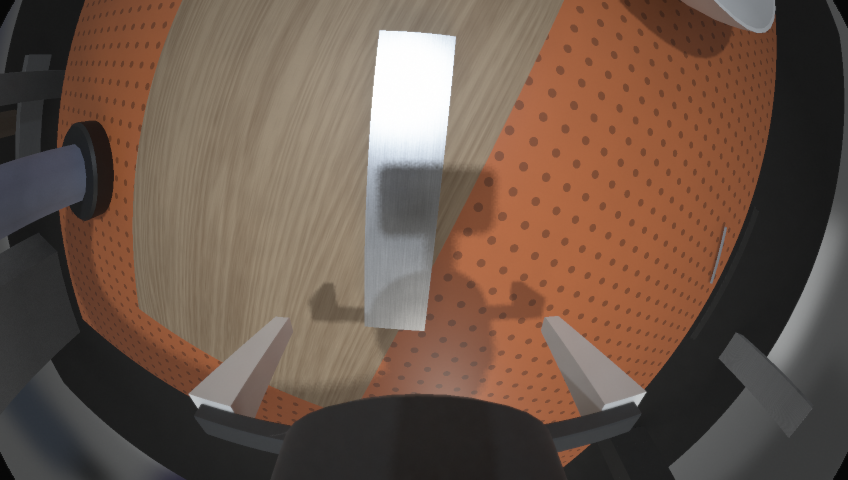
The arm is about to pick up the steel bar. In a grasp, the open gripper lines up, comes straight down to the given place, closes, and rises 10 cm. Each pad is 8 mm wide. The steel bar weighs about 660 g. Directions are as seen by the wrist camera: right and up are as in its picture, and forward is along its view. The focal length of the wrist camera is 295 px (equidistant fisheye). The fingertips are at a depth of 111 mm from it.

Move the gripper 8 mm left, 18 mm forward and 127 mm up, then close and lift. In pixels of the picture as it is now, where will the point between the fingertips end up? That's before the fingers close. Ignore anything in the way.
[403, 57]

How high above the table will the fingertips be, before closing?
6 mm

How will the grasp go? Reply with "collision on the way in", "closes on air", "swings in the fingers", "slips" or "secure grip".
swings in the fingers

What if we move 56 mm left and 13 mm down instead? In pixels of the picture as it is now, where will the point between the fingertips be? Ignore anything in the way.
[286, 350]

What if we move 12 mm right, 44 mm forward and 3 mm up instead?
[440, 299]

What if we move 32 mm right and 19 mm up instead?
[498, 281]

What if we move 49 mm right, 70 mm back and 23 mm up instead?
[671, 300]

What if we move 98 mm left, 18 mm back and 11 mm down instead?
[190, 346]

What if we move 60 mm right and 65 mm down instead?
[542, 444]

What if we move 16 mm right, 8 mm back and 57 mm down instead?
[454, 453]

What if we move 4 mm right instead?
[426, 329]
